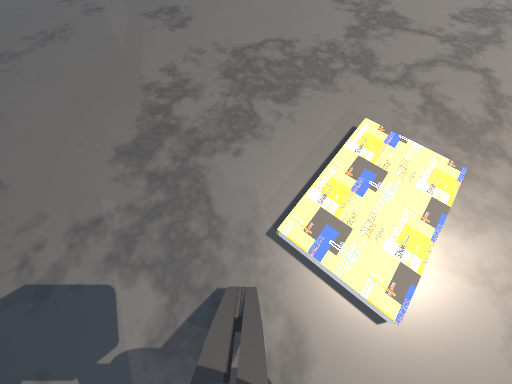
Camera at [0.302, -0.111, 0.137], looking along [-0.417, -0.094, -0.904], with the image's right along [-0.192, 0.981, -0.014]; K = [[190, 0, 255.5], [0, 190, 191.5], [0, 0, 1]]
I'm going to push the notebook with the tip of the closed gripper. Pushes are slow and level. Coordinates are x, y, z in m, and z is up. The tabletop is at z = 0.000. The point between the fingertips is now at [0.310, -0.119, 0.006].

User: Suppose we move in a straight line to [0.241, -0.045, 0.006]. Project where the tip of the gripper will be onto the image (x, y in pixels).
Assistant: [363, 209]

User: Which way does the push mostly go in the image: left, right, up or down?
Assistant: right

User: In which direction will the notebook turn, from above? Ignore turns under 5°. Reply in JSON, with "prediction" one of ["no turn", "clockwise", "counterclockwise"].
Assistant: {"prediction": "no turn"}
